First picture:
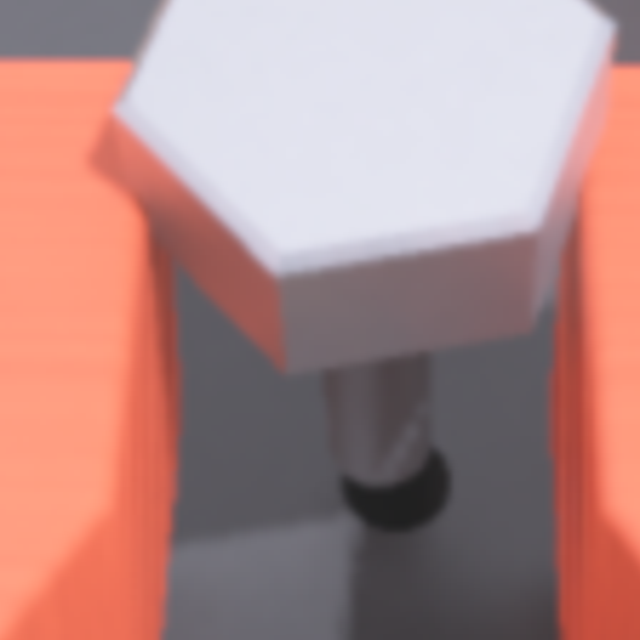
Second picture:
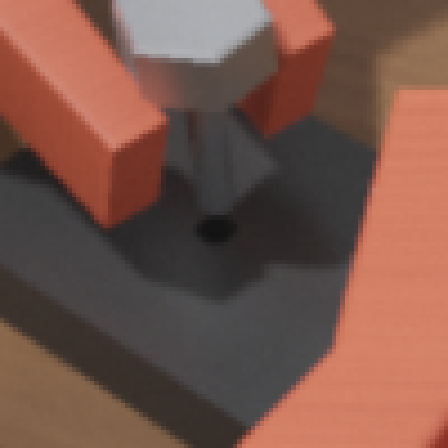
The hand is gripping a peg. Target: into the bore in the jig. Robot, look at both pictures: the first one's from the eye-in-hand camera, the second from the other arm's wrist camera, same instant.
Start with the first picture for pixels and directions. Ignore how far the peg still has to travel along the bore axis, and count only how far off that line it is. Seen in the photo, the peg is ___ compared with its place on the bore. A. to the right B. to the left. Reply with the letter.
B
